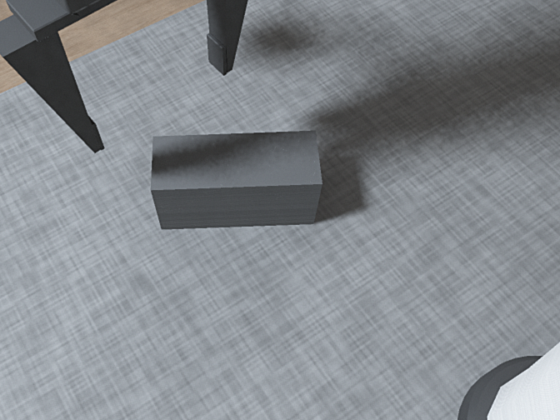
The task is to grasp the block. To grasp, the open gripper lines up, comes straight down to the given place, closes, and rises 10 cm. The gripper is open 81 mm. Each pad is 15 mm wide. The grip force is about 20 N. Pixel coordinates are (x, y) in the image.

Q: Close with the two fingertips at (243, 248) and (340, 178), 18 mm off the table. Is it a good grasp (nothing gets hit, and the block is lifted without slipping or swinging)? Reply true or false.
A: false
